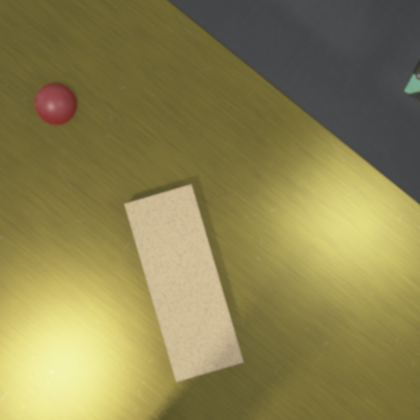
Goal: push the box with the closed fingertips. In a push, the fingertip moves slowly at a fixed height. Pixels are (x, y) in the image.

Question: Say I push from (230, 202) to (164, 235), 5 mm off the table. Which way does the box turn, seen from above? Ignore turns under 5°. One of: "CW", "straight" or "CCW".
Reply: CCW
